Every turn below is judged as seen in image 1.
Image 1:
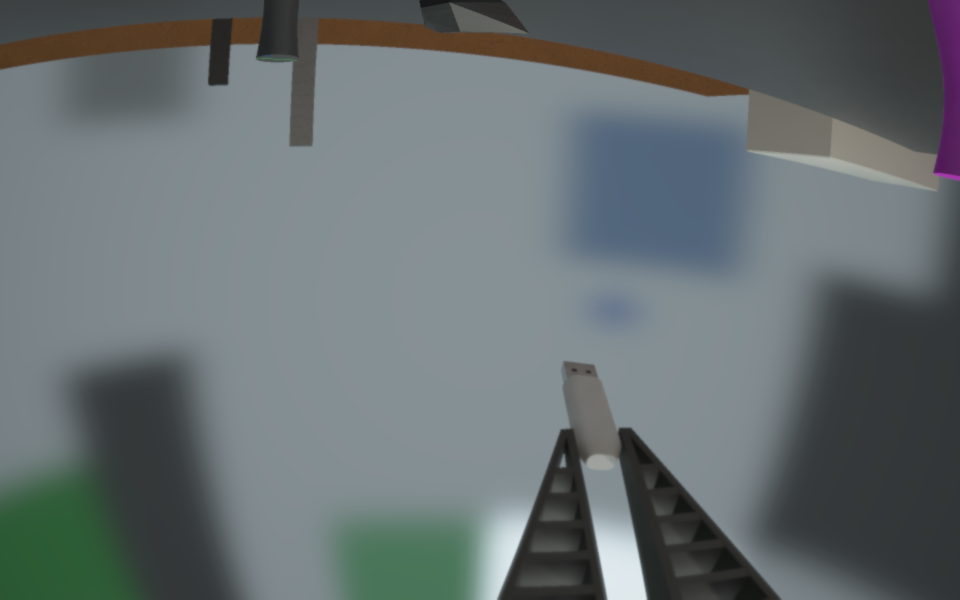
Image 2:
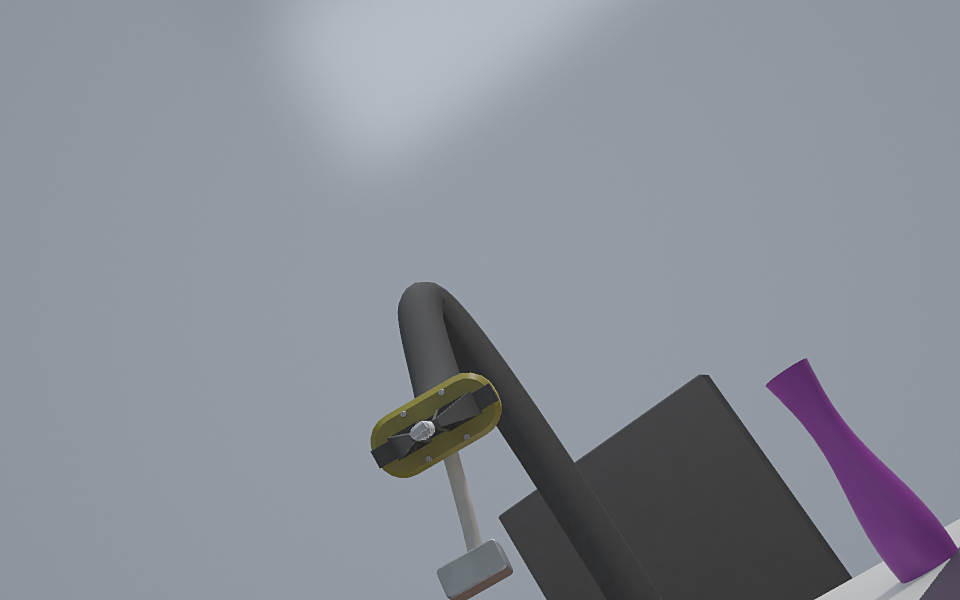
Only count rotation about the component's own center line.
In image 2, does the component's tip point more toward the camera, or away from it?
toward
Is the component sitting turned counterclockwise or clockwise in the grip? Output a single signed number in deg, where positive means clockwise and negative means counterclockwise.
9
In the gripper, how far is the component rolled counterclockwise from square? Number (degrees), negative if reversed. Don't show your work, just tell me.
-9
